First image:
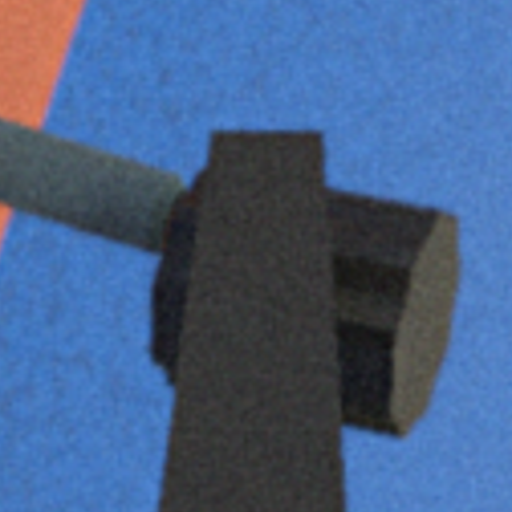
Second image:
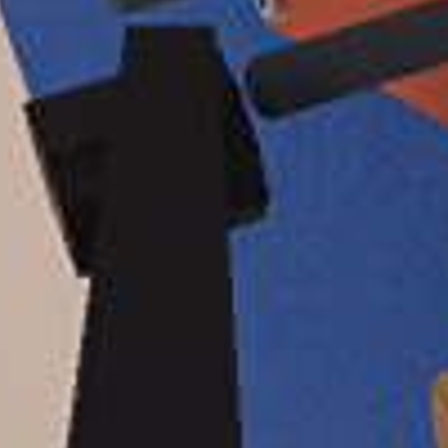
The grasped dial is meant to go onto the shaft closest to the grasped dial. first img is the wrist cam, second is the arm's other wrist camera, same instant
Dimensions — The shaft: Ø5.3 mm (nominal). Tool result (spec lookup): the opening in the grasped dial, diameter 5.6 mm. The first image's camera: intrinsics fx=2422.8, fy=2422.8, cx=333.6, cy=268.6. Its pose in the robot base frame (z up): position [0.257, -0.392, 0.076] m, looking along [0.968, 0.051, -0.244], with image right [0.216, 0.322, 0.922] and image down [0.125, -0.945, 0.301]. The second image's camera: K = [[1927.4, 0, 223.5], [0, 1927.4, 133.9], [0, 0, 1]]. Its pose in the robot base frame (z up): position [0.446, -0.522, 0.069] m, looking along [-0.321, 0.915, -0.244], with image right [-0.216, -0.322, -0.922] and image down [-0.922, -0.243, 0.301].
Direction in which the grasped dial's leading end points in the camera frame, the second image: [0.94, -0.30, 0.14]

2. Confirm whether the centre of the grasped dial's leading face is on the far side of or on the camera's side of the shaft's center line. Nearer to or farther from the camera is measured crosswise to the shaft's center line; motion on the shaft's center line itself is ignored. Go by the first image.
Camera's side
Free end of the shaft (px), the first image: (176, 218)
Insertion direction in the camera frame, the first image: [-0.92, -0.30, 0.24]
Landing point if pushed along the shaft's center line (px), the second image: (271, 119)
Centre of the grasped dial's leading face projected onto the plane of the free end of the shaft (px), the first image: (152, 261)
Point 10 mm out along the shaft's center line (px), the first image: (323, 266)
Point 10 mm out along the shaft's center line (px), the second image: (134, 129)
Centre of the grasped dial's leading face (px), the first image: (190, 274)
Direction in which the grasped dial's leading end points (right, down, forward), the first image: [-0.94, -0.20, 0.27]
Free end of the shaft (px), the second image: (253, 91)
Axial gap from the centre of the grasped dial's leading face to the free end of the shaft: 2.6 mm

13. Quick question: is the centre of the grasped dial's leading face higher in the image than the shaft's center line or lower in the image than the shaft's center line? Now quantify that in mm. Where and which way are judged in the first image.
Lower, 3.0 mm

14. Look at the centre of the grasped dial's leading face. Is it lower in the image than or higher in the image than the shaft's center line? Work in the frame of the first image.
Lower
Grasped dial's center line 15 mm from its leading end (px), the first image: (423, 323)
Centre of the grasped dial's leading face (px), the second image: (240, 129)
